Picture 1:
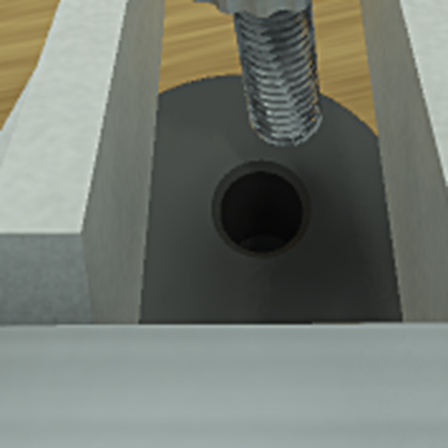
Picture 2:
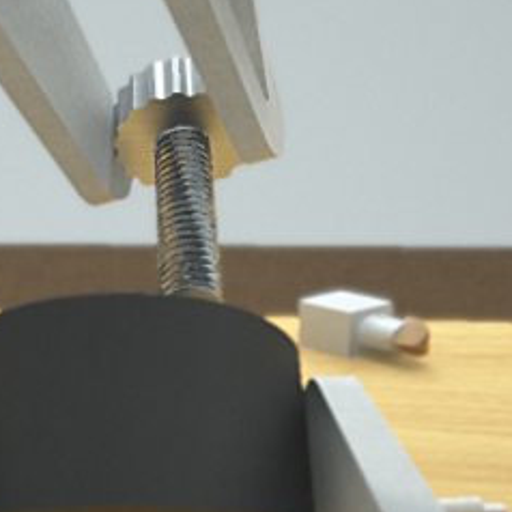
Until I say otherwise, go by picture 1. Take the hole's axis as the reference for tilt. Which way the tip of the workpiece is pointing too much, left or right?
It points too much to the right.
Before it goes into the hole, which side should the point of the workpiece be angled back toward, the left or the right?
It should be angled back toward the left.
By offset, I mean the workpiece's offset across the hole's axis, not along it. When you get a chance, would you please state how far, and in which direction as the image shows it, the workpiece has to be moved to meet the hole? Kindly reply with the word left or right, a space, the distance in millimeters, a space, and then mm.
left 3.0 mm
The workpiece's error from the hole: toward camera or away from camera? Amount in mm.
Away from camera, 5.5 mm.
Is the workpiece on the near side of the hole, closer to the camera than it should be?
No
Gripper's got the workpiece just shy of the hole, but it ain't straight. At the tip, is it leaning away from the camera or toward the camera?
Toward
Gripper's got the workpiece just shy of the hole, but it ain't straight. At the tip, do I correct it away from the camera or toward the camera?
Away
